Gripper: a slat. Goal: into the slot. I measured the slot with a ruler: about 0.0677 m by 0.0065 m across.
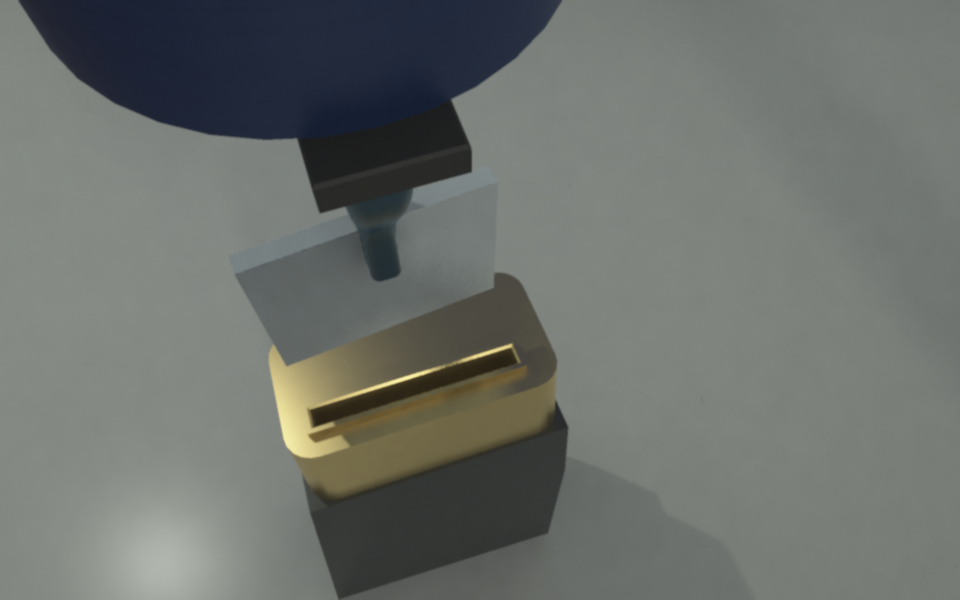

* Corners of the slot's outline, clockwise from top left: [309, 408], [511, 345], [518, 361], [313, 426]
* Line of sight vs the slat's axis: 27°
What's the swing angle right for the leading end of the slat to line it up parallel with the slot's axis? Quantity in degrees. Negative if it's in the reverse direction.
1
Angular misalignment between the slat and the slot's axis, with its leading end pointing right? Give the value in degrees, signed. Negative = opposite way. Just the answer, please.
-1
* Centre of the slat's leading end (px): [389, 318]
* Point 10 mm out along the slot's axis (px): [411, 368]
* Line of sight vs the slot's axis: 32°
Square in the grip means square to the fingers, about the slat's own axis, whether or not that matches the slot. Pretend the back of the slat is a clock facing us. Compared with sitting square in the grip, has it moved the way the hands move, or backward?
It has moved backward, 5°.
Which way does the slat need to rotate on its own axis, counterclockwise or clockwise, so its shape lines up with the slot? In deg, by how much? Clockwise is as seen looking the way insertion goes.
Clockwise, 5°
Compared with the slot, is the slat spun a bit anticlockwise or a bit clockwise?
anticlockwise
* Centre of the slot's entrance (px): [414, 384]
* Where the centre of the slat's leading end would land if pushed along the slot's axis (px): [399, 357]
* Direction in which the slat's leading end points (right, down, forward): [0.00, 0.46, 0.89]
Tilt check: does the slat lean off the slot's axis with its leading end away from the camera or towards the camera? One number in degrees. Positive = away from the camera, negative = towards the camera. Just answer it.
10
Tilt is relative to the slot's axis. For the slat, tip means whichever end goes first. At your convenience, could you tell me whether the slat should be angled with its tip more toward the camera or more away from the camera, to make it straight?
Toward
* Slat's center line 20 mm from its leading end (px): [382, 287]
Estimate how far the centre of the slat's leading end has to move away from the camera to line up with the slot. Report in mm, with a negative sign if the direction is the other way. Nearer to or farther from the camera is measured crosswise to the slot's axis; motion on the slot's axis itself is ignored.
-11.6
